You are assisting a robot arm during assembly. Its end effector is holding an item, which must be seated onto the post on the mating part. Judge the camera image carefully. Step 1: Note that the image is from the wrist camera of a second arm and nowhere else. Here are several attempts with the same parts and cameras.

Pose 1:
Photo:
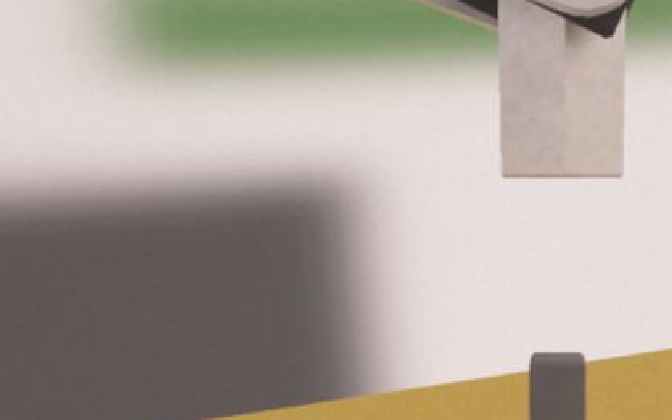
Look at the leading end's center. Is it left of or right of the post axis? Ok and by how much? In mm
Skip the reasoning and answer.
Right, 0.3 mm
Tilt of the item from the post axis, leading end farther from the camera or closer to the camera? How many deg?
Farther, 2 degrees
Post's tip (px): [557, 356]
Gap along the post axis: 20.1 mm

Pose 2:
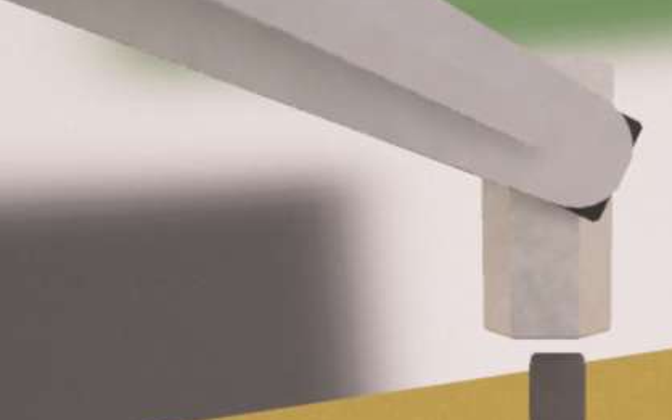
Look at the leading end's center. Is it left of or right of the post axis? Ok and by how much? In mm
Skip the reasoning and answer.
Left, 1.2 mm
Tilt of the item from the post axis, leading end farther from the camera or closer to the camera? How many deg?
0 degrees
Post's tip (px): [557, 356]
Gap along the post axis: 3.0 mm

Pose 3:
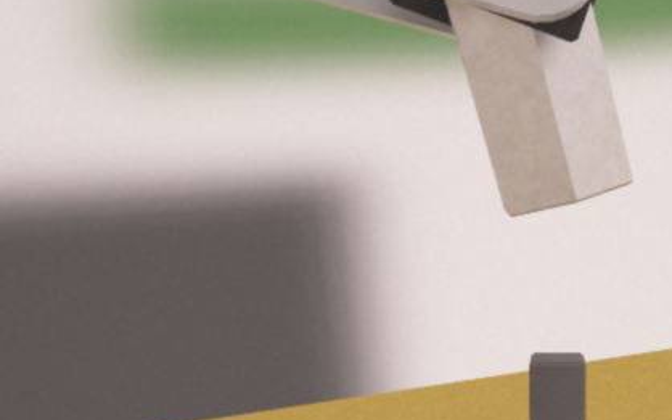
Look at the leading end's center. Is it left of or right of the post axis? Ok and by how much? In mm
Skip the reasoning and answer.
Right, 1.0 mm
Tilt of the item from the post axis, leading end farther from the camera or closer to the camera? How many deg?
Farther, 5 degrees
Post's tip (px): [557, 356]
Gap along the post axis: 17.9 mm

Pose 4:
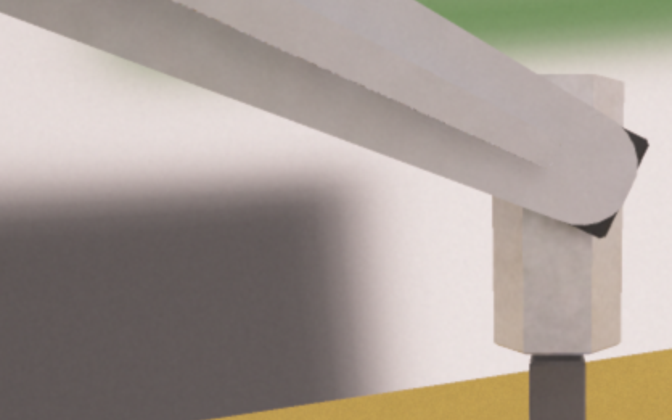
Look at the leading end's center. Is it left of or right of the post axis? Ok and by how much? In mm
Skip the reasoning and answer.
0.0 mm
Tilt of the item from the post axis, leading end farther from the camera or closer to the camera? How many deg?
0 degrees
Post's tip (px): [557, 356]
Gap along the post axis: 1.3 mm

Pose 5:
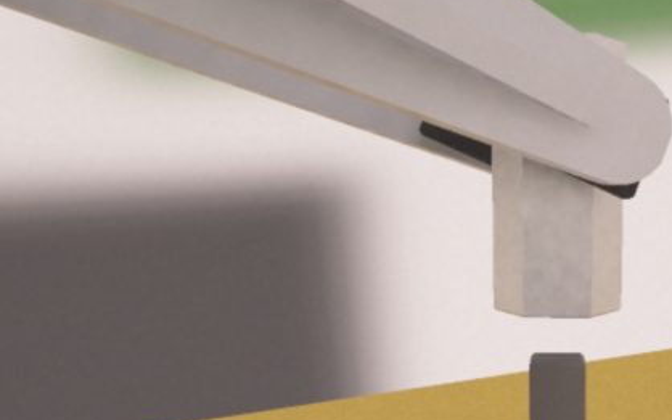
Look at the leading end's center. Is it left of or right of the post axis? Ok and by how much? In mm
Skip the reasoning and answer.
0.0 mm
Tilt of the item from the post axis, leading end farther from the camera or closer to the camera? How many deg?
0 degrees
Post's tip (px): [557, 356]
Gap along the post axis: 5.3 mm

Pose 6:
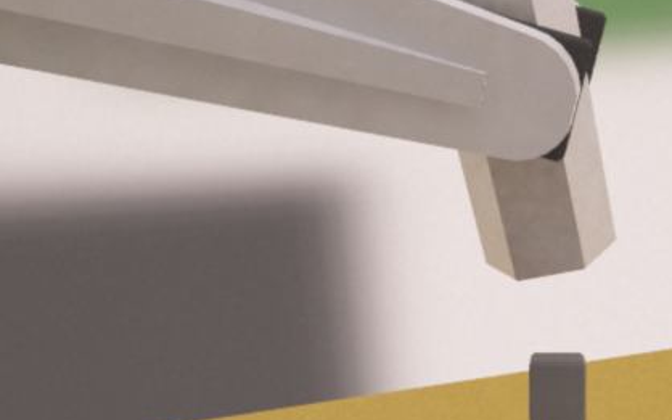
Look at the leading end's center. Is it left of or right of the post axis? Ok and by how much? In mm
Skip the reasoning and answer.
Left, 0.7 mm
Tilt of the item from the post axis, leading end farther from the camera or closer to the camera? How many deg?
Farther, 18 degrees
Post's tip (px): [557, 356]
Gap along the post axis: 11.8 mm

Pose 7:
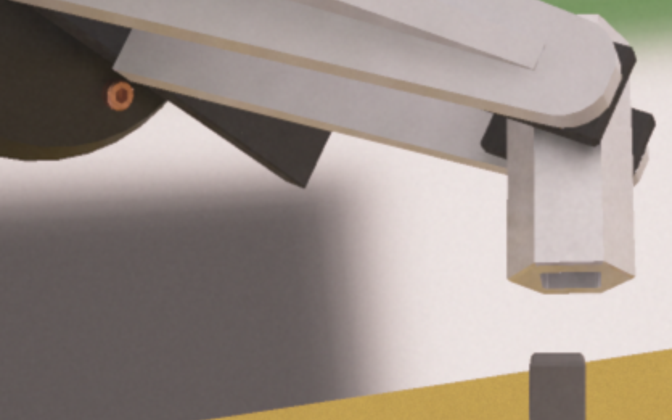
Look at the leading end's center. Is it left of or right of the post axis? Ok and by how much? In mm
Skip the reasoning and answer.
Right, 1.5 mm
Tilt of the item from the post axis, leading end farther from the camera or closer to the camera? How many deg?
Closer, 21 degrees
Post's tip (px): [557, 356]
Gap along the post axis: 8.7 mm

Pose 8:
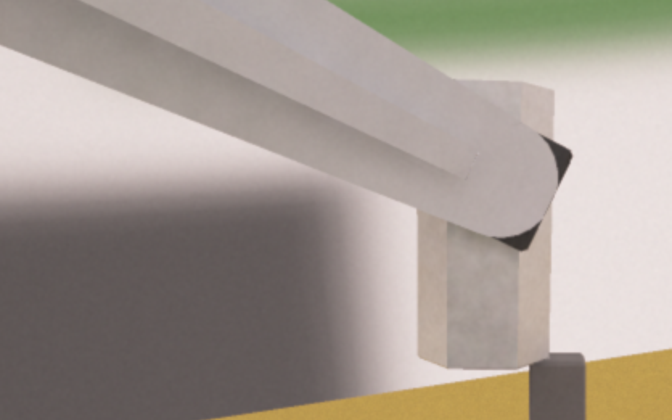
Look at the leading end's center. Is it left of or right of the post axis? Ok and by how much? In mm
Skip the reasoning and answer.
Left, 8.3 mm
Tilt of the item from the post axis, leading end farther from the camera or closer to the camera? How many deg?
0 degrees
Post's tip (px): [557, 356]
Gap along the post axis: 0.3 mm
